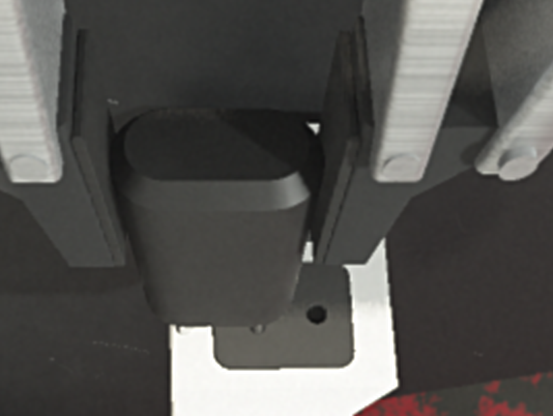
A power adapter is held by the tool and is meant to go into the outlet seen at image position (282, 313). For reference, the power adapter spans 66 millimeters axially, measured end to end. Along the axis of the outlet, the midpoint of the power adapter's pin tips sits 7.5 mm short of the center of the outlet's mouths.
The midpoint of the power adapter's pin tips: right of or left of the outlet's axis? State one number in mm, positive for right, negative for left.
-14.5
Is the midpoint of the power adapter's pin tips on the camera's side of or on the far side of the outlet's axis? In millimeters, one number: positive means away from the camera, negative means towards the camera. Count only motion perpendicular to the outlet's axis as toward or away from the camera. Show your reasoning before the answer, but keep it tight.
Tip at (220, 327), outlet at (282, 313)
Gap along the axis ≈ 7.5 mm
Pushed straight in, it lands at (218, 336)
Its miss has a component of 43.0 px towards the camera
Scale that way ≈ 3.47 px/mm
Offset = 43.0 / 3.47 = 12.4 mm
So: -12.4
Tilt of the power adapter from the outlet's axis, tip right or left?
Right
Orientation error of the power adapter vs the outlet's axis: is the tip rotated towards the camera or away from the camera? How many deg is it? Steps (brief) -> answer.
Tip at (220, 327)
50 mm back along its center line: (218, 210)
If it were straight, that would be at (238, 233)
The difference has a component of 15.6 px away from the camera
At about 5.3 px/mm, that's 15.6 / 5.3 = 2.9 mm
Its rear end leans asin(2.9 / 50) = 3° that way, so its tip points towards the camera
So: Towards, 3°
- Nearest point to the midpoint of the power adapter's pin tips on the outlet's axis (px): (287, 303)
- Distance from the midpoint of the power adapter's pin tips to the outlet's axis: 19.1 mm
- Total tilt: 6°
